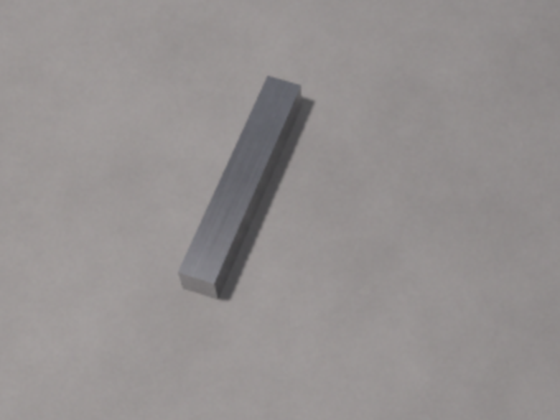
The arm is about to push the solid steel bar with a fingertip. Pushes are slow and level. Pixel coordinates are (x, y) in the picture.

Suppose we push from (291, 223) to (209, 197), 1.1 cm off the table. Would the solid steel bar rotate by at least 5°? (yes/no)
yes
